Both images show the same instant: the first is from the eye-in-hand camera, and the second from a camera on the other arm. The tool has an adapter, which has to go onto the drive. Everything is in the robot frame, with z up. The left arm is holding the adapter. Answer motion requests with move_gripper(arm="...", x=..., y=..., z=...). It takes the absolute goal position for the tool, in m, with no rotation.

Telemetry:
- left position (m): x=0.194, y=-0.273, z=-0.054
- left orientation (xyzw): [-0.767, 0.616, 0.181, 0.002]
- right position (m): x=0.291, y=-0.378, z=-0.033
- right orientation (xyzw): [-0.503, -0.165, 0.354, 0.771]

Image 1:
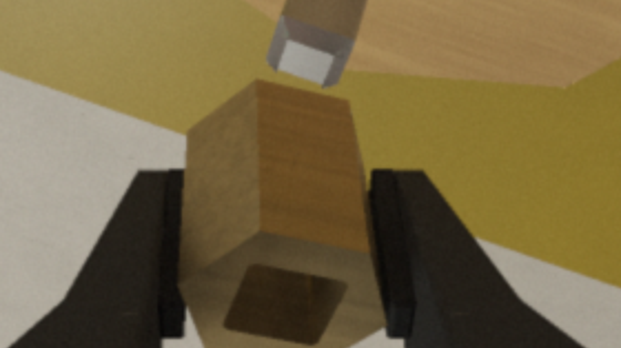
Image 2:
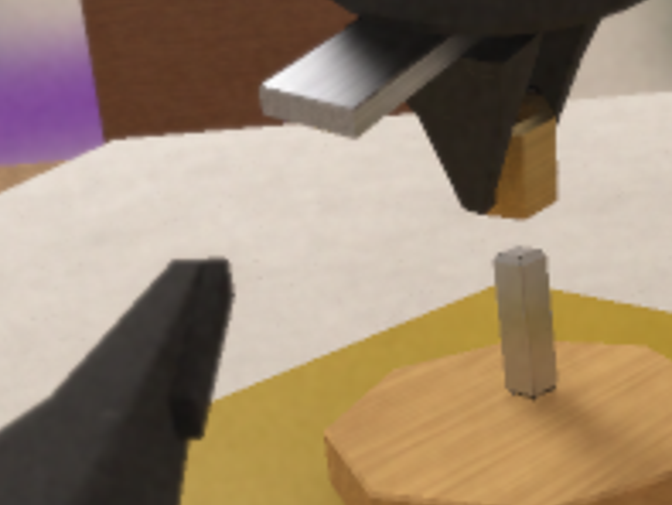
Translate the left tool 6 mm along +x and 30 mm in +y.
move_gripper(arm="left", x=0.200, y=-0.243, z=-0.054)
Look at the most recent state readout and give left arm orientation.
[-0.767, 0.616, 0.181, 0.002]
